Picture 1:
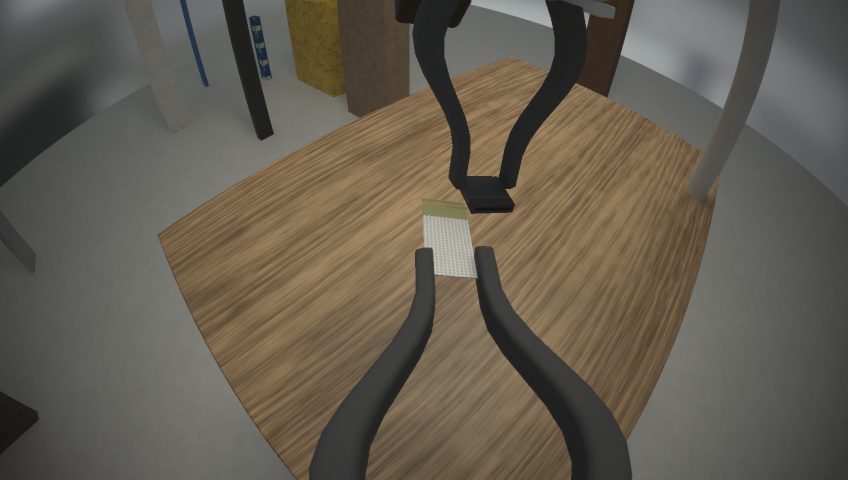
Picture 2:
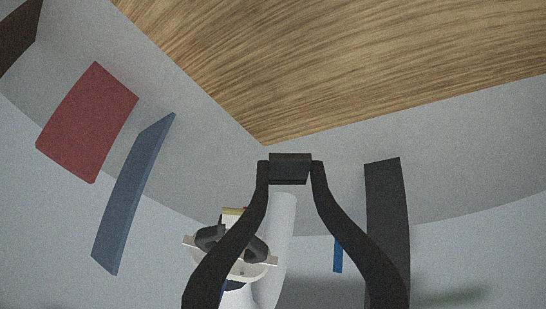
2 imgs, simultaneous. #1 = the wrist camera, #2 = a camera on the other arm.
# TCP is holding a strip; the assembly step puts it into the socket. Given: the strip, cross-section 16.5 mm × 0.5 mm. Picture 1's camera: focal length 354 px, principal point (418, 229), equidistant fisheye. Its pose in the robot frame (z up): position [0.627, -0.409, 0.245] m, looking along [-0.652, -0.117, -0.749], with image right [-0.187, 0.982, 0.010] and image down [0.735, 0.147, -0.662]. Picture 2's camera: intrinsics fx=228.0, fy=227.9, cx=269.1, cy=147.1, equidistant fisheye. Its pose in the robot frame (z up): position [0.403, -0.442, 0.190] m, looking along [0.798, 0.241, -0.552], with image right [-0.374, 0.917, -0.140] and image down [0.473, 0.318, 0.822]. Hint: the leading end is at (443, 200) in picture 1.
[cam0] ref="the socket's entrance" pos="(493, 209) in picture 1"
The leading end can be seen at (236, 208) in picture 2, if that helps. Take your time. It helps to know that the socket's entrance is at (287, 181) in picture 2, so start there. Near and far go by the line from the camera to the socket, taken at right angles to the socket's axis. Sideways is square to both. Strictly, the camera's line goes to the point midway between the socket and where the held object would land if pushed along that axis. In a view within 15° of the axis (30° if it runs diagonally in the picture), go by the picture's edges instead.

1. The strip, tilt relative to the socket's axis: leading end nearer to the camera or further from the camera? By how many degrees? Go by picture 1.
further, 5.9 degrees
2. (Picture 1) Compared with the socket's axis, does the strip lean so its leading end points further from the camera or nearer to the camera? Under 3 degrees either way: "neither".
further
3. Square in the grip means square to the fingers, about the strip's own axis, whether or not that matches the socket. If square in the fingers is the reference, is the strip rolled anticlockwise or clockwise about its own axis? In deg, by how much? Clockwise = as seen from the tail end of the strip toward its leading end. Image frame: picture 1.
clockwise, 10.3 degrees
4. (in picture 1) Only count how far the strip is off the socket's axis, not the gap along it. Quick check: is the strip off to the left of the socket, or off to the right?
It's off to the left.
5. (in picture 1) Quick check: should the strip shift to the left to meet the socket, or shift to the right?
It should shift to the right.
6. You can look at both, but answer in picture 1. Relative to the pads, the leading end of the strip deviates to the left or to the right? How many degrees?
0.0 degrees
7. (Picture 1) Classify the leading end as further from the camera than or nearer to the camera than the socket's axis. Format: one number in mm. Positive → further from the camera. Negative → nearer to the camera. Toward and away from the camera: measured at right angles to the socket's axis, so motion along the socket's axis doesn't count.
-26.7
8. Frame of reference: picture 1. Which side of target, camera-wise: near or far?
Near.
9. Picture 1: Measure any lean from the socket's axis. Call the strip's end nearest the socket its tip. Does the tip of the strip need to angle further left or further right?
Further left
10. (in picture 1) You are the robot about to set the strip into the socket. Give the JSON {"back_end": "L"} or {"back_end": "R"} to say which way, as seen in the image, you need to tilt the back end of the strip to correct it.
{"back_end": "R"}
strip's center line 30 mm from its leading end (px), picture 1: (449, 258)
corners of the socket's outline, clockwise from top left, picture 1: (476, 208), (511, 207), (510, 210), (475, 211)
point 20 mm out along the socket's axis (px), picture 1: (510, 240)
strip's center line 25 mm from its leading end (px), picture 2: (234, 222)
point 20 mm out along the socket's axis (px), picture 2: (284, 196)
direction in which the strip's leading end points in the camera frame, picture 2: [0.20, -0.62, -0.76]
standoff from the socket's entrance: 9.8 mm
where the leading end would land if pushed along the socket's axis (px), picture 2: (234, 201)
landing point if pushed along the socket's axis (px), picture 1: (437, 186)
